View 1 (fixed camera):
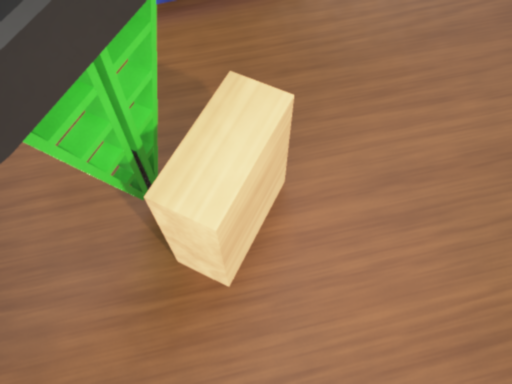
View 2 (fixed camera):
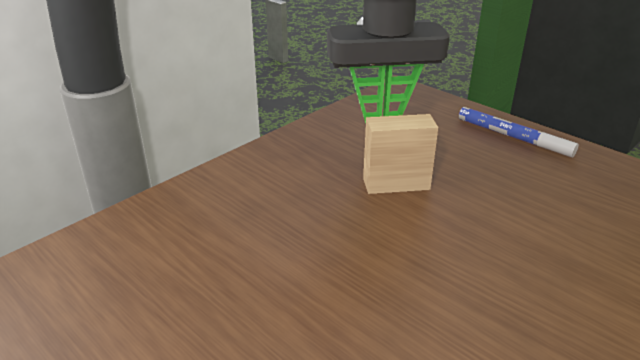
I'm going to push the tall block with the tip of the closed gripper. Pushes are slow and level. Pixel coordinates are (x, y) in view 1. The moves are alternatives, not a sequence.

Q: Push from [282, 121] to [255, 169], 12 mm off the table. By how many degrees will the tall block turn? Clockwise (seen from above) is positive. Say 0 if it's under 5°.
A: 0

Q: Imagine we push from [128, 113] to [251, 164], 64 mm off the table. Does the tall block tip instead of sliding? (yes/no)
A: yes

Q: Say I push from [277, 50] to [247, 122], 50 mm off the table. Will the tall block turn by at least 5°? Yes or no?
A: No

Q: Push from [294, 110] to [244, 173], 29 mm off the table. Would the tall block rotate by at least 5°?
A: No.

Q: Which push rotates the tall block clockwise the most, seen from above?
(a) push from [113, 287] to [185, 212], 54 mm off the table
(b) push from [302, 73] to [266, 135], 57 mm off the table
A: (b)
